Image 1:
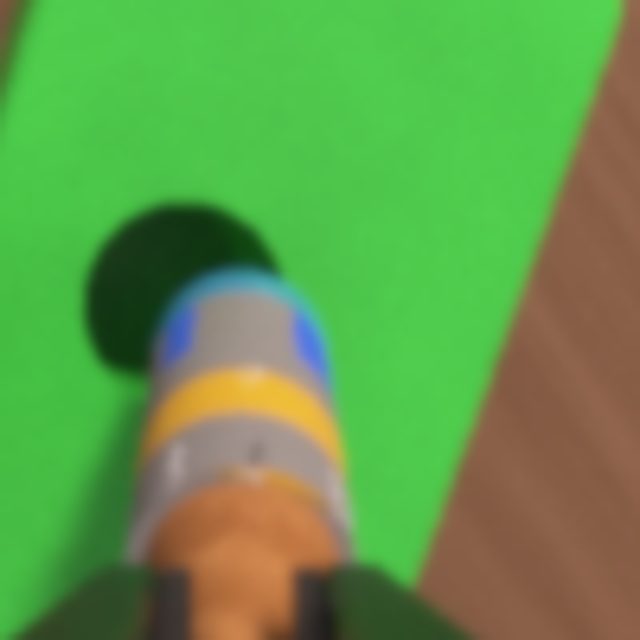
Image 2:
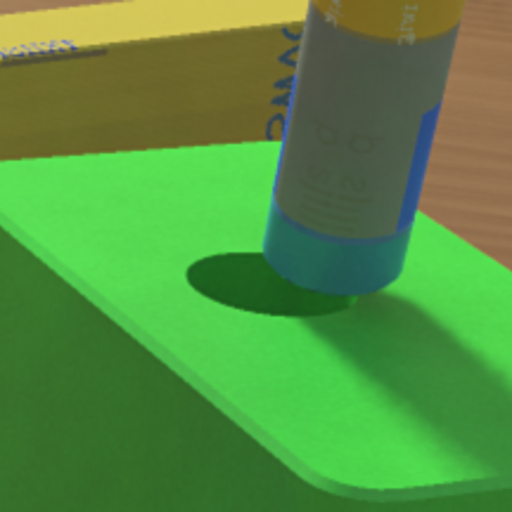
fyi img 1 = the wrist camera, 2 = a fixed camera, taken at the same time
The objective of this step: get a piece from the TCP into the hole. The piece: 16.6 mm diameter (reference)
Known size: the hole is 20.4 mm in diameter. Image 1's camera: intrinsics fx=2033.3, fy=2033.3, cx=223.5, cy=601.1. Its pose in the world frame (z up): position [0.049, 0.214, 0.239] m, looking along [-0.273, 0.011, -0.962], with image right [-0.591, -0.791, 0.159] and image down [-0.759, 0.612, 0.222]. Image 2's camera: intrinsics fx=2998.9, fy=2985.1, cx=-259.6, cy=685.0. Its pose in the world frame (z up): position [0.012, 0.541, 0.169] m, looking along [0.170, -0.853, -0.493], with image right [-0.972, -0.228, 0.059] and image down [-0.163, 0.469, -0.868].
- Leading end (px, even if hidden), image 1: [239, 352]
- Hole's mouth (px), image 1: [184, 305]
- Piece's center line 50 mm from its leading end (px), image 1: [240, 533]
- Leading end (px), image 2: [331, 260]
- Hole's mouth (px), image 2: [271, 283]
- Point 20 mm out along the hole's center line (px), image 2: [297, 121]
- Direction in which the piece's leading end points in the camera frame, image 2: [-0.04, 0.73, 0.68]
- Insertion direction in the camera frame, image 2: [-0.06, 0.87, 0.49]
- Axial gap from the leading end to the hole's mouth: 3.4 mm
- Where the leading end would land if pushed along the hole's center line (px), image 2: [327, 287]
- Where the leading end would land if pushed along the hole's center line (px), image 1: [234, 348]

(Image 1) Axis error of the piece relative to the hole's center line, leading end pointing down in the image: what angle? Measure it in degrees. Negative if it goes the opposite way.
-10

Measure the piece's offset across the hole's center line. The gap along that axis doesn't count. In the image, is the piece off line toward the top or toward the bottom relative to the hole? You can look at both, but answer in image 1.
Toward the bottom

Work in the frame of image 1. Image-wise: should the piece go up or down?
Up

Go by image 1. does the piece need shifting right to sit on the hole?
no

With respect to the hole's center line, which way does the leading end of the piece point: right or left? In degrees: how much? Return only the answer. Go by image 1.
Right, 9°

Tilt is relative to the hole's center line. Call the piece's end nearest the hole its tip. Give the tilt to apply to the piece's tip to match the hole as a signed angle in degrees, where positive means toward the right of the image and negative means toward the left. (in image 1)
-9°

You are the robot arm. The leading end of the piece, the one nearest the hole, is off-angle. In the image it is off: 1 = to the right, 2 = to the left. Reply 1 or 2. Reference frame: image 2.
2

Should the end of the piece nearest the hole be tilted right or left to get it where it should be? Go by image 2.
right
